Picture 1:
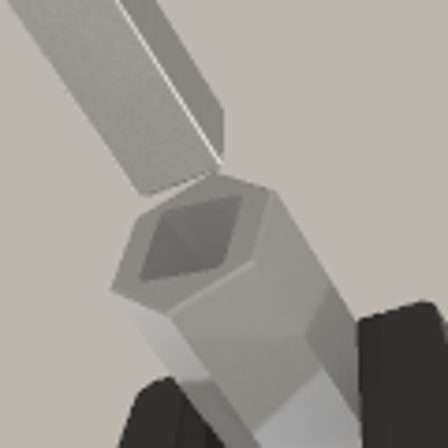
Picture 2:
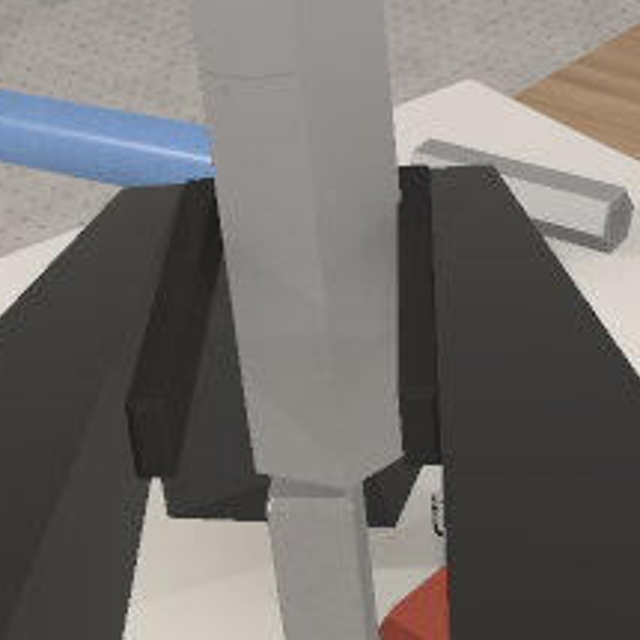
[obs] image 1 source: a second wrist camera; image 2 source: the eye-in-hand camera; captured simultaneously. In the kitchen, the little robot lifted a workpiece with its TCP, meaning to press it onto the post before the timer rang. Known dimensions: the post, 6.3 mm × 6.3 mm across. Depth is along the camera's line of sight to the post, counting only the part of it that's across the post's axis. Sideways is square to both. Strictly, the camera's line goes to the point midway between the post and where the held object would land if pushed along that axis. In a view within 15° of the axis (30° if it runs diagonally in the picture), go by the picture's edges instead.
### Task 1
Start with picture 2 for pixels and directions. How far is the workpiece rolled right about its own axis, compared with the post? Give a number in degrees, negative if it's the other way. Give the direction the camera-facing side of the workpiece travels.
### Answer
14

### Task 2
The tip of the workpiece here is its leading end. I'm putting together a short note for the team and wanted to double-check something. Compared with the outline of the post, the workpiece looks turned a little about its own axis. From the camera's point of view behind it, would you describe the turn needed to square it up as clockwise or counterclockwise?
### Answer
Clockwise

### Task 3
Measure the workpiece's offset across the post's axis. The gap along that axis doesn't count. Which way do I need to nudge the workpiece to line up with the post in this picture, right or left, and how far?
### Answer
Left, 1.8 mm

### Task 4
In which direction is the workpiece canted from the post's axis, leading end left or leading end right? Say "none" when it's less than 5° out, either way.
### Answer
none

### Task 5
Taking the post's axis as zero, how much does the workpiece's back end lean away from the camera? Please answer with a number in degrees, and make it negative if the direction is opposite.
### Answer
0

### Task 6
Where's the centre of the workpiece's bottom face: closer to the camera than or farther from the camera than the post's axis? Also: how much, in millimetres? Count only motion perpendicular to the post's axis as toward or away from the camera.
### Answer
Closer, 2.1 mm

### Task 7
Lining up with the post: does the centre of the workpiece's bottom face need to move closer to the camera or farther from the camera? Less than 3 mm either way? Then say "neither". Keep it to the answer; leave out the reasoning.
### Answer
neither

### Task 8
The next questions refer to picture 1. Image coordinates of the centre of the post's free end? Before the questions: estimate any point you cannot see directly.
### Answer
(185, 158)

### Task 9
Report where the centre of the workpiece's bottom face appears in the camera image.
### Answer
(191, 237)

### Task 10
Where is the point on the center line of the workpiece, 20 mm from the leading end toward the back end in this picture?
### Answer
(310, 415)

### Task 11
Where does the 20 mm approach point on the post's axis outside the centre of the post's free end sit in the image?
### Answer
(307, 345)

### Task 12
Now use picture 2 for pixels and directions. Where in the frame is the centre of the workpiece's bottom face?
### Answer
(332, 432)

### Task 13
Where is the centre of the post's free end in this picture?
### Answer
(312, 474)

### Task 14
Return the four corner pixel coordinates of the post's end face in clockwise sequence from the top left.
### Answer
(281, 452), (351, 451), (345, 498), (272, 499)

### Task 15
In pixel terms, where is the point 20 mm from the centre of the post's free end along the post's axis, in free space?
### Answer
(283, 239)

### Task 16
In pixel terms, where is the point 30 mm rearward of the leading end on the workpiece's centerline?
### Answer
(288, 46)

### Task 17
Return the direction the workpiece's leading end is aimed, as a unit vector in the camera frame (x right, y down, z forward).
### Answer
[0.10, 0.91, 0.41]

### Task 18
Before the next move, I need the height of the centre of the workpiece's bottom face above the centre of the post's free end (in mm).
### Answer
5.2 mm

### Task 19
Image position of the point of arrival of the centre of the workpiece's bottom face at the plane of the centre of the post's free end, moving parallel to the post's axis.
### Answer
(339, 490)

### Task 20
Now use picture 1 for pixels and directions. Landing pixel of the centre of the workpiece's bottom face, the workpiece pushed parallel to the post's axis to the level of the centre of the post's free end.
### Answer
(156, 186)
